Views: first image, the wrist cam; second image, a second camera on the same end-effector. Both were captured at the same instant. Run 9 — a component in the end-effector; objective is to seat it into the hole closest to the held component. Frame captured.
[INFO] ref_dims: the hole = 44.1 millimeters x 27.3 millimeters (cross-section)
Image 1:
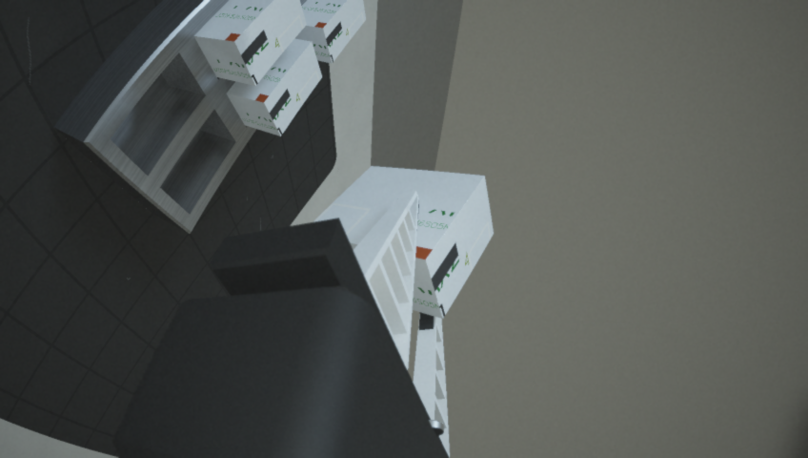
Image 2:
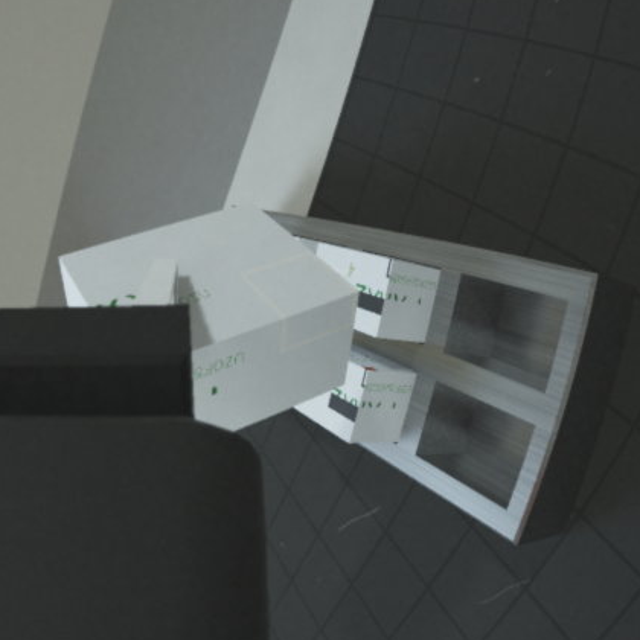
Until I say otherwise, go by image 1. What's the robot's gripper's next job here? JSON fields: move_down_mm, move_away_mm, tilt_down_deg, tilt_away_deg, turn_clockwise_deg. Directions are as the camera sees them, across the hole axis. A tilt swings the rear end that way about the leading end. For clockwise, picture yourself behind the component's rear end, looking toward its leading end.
{"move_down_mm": -0.6, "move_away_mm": -2.4, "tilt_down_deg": 8, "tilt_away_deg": 22, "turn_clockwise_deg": -21}
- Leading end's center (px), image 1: (350, 222)
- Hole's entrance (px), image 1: (200, 162)
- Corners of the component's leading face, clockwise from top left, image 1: (302, 231), (371, 166), (388, 216), (329, 283)
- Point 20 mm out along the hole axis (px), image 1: (230, 174)
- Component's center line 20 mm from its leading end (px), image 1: (391, 230)
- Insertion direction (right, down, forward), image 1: [-0.91, -0.34, 0.22]
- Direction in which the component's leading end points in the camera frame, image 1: [-0.81, -0.14, 0.56]
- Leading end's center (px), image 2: (297, 288)
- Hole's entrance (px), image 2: (501, 328)
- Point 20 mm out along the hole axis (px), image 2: (462, 323)
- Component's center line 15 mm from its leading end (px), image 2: (241, 307)
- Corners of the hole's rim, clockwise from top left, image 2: (461, 272), (568, 300), (545, 393), (443, 352)
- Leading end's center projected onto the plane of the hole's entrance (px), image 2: (503, 321)
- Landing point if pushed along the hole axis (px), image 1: (203, 164)
